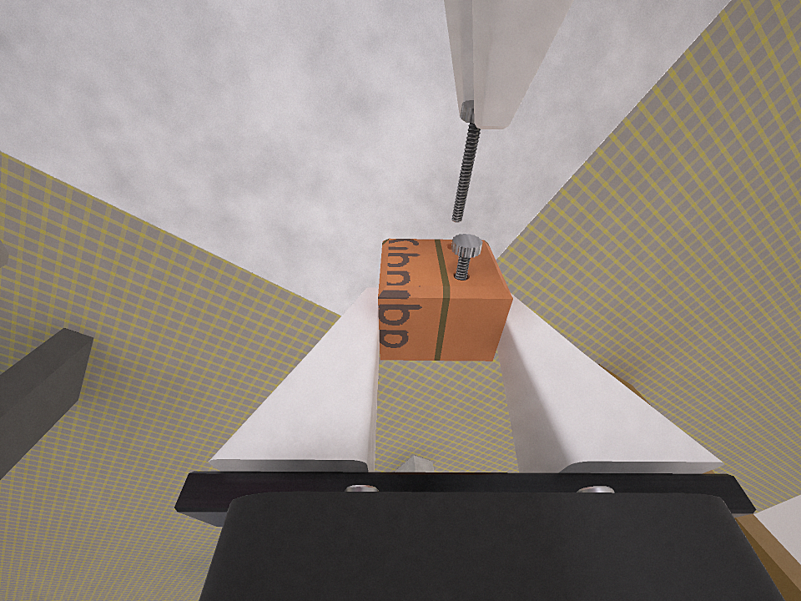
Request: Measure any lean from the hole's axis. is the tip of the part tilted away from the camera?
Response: yes
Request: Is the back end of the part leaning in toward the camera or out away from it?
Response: toward
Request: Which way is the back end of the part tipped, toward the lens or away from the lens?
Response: Toward the lens
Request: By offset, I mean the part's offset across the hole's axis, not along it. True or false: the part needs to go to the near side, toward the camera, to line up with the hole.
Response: False
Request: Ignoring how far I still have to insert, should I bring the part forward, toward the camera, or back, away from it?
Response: I should bring it back.
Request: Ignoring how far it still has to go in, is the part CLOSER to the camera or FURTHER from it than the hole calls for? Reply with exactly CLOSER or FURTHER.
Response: CLOSER
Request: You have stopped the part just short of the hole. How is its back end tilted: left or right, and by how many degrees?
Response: Right, 2°
